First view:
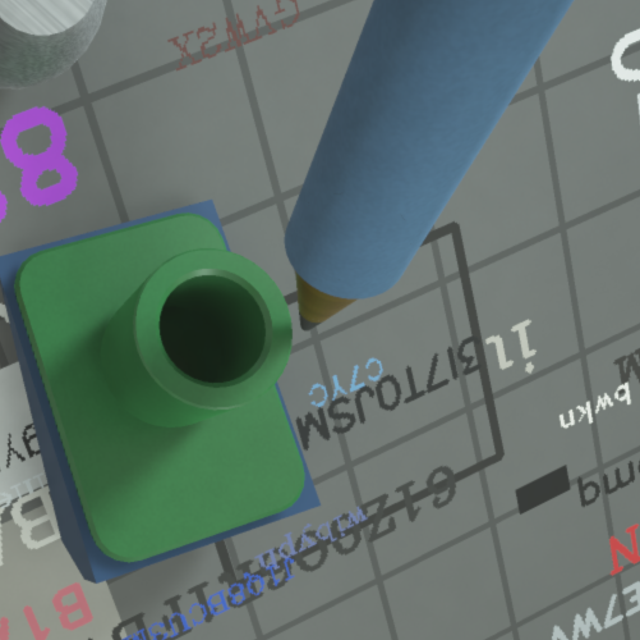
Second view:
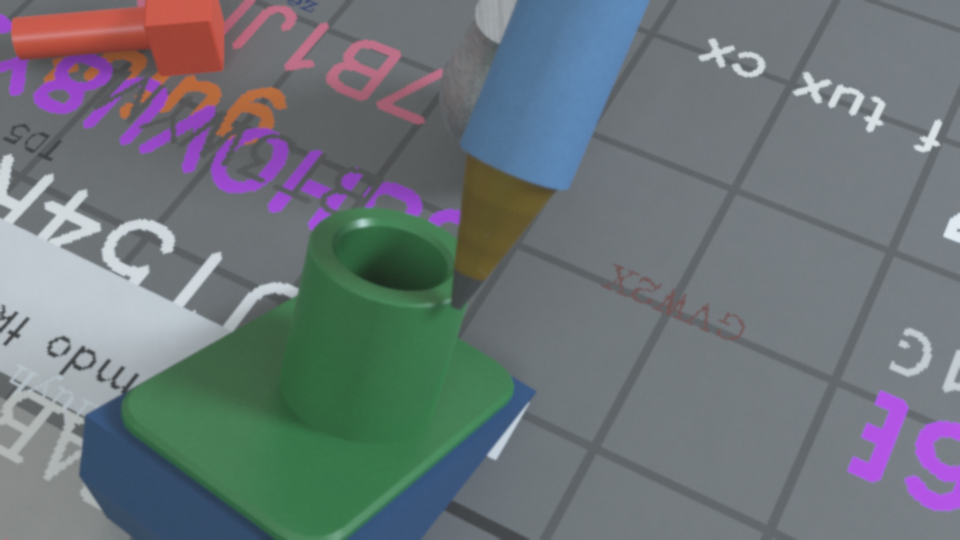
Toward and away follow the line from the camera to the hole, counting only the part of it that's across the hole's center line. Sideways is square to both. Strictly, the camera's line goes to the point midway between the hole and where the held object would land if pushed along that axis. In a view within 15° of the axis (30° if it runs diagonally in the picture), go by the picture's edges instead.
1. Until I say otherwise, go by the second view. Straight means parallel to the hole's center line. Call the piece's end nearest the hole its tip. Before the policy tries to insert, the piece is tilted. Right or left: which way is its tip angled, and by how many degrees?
Left, 6 degrees

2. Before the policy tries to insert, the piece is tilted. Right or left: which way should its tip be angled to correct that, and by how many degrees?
Right, 6 degrees

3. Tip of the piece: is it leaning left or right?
Left.

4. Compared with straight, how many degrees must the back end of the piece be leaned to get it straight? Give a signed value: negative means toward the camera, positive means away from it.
-18°

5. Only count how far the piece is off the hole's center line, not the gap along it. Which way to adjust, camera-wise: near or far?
Far.

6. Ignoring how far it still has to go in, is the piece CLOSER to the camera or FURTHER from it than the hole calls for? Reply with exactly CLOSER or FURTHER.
CLOSER

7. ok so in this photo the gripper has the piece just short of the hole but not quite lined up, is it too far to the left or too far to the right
too far to the right

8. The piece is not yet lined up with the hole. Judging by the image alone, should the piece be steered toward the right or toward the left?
Toward the left
